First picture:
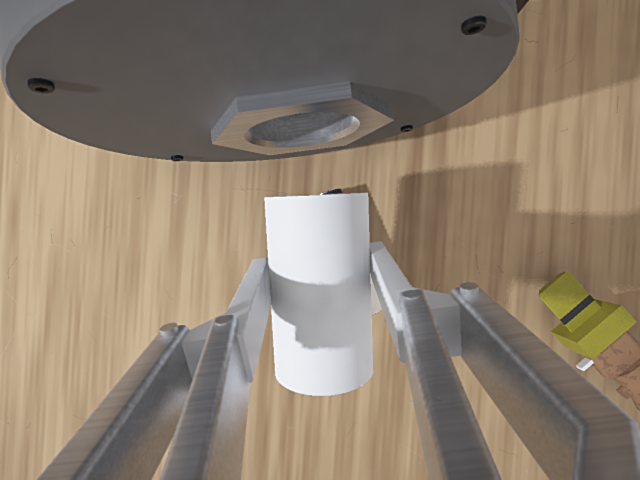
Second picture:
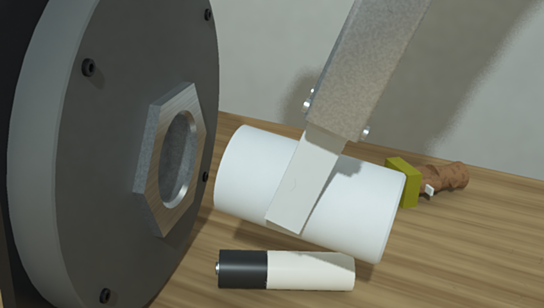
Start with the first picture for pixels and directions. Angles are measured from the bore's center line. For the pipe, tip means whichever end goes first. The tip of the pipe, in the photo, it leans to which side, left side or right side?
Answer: right
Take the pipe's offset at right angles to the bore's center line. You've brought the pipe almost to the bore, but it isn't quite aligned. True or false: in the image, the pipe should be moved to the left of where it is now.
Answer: True
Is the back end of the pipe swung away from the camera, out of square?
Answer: Yes
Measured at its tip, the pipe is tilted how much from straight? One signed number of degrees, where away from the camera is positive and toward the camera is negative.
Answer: -7°
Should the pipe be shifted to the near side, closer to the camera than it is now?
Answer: Yes
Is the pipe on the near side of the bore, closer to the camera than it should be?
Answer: No
